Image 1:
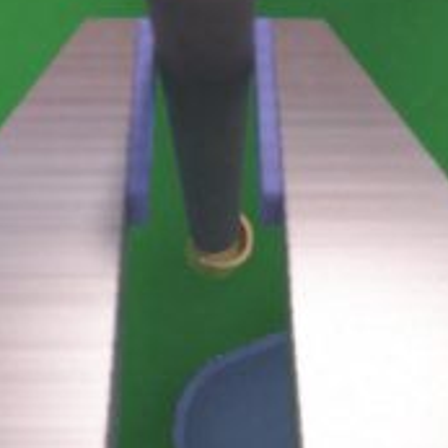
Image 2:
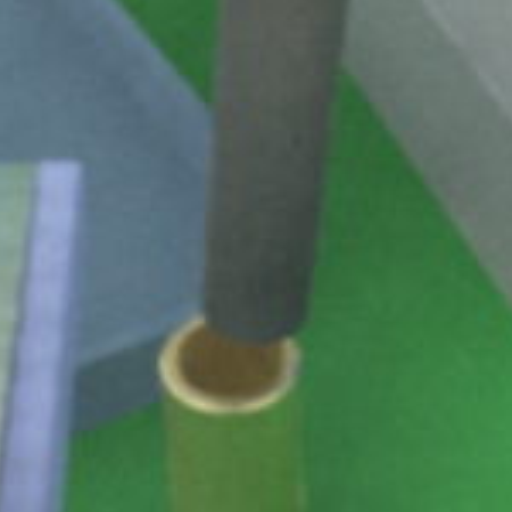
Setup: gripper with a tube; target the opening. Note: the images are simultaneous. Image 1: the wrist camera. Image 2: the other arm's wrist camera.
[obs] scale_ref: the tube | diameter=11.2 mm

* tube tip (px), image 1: (214, 228)
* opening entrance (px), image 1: (222, 237)
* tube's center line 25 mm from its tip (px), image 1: (213, 204)
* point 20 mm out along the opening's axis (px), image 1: (230, 226)
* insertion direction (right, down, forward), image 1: [-0.07, 0.27, 0.96]
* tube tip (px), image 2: (254, 303)
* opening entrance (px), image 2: (230, 357)
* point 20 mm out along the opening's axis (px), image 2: (223, 216)
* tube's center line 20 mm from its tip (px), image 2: (268, 162)
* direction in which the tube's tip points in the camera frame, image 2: [-0.09, 0.66, 0.75]
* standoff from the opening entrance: 8.6 mm
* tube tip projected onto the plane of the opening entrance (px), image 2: (257, 361)
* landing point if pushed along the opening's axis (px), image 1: (211, 232)
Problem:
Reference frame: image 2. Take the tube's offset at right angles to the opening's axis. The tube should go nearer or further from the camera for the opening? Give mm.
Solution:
Further, 0.8 mm.
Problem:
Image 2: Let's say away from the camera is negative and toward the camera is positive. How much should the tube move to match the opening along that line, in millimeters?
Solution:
-0.8 mm
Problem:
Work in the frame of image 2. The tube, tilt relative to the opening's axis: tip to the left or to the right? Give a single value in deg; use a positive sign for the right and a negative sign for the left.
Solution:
-5
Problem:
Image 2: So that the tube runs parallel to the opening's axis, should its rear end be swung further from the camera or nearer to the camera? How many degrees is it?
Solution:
3° further
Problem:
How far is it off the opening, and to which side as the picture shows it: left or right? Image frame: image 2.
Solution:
2.7 mm to the right
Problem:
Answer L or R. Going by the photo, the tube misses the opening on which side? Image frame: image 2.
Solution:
R
